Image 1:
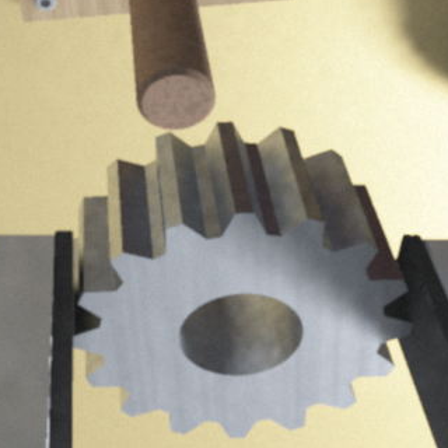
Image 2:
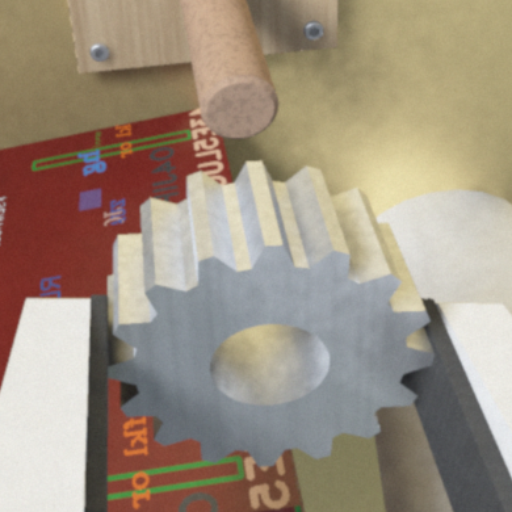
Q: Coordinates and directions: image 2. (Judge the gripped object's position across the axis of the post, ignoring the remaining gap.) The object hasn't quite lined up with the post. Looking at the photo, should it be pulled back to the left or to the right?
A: It should be pulled back to the right.
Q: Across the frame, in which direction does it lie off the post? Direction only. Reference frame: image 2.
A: left
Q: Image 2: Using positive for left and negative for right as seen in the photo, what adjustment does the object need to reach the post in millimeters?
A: -3 mm
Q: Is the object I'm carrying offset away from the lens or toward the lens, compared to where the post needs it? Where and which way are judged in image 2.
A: It's offset away from the lens.
